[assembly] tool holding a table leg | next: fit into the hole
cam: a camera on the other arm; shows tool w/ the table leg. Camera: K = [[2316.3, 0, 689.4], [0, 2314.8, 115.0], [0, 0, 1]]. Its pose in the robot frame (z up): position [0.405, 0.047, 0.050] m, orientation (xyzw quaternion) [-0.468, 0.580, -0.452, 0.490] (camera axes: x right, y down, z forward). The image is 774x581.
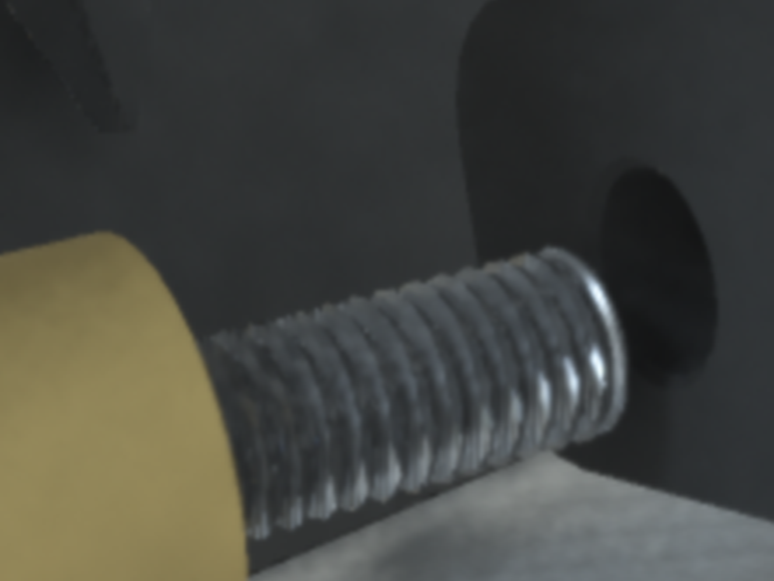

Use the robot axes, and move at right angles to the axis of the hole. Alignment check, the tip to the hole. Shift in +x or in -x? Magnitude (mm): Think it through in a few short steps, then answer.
Move down in the image ≈ -2.3 mm, along [-0.19, -0.10, -0.98]
Move away from the camera ≈ -4.1 mm, along [0.85, 0.47, -0.22]
x: -2.3 × -0.19 + -4.1 × 0.85 = -3.0 mm
Final answer: 3.0 mm -x
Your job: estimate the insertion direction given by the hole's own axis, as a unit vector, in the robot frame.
[0.49, -0.87, 0.00]
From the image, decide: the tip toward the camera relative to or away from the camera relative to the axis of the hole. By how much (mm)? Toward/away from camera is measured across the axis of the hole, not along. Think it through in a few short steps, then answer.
Tip at (579, 340), hole at (648, 273)
Gap along the axis ≈ 2.5 mm
Pushed straight in, it lands at (621, 328)
Its miss has a component of 40.5 px away from the camera
Scale that way ≈ 9.96 px/mm
Offset = 40.5 / 9.96 = 4.1 mm
Final answer: 4.1 mm away
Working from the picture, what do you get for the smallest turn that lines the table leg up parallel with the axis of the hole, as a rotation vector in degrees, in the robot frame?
[0, 0, 0]
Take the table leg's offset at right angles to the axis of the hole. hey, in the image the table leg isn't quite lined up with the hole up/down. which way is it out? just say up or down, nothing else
down
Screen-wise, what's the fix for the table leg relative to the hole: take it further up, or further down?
Take it further up on the screen.
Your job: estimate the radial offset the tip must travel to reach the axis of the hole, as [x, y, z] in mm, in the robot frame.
[-3.0, -1.7, 3.2]
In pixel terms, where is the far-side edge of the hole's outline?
(598, 288)
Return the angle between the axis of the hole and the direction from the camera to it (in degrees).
59
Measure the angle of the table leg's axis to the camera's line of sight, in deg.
61
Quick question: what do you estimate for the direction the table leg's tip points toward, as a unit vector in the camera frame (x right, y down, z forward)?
[0.82, -0.18, 0.54]
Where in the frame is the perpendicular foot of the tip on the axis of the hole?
(606, 284)
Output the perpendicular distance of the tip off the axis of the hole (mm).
4.7
